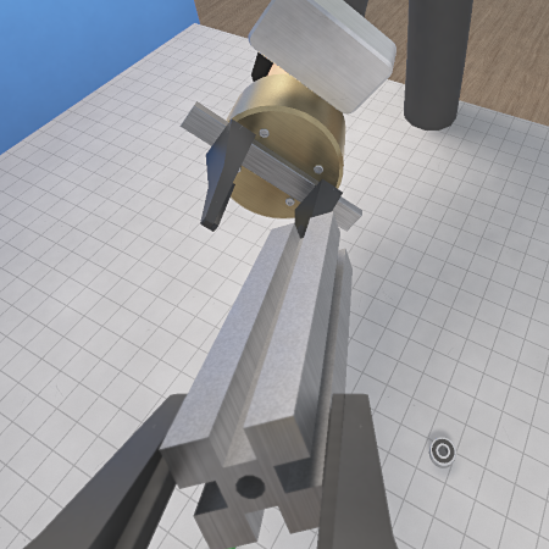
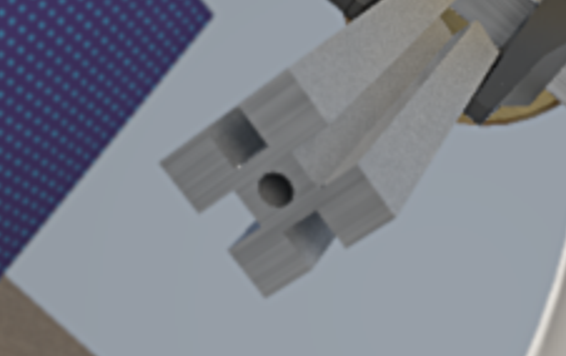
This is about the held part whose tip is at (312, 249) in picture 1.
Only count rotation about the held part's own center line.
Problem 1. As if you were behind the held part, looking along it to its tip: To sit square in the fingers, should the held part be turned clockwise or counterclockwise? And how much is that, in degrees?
clockwise, 16.8 deg
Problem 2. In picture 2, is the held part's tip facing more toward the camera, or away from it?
toward
